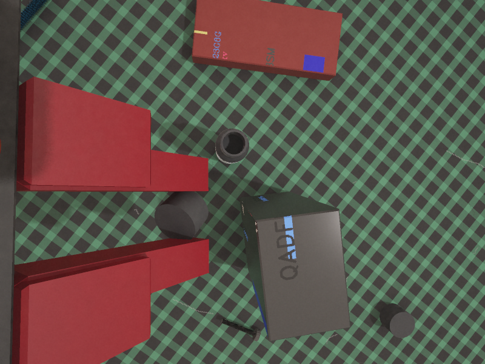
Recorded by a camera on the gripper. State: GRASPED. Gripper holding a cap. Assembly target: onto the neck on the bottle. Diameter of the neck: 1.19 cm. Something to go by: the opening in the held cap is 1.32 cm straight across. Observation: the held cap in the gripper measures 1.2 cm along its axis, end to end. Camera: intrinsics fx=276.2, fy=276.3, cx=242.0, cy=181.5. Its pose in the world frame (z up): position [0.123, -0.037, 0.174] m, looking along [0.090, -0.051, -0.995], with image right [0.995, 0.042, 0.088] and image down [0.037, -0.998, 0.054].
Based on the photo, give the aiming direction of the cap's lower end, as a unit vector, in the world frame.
[0.38, 0.44, -0.81]
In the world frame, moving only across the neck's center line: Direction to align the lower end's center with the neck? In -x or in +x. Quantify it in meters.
+x, 0.0175 m
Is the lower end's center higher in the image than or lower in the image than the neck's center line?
lower
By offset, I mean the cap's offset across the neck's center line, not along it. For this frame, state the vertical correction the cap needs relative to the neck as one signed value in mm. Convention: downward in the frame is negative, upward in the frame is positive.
+26.5 mm
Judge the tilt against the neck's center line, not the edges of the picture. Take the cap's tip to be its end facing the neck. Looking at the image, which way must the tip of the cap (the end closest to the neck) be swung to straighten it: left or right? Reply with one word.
left
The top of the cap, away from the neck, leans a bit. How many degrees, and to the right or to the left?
24° to the left
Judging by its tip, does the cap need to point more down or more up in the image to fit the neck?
down
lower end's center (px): [189, 206]
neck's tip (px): [234, 143]
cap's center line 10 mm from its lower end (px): [176, 221]
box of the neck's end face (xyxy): [220, 129, 247, 156]
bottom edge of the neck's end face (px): [234, 156]
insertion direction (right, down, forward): [-0.09, -0.05, 0.99]
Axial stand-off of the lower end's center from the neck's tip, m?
Unclear from nearly end-on: about 0.0020 to 0.0150 m. A side view would help.
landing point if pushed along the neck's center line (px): [191, 204]
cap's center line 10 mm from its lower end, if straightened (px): [186, 210]
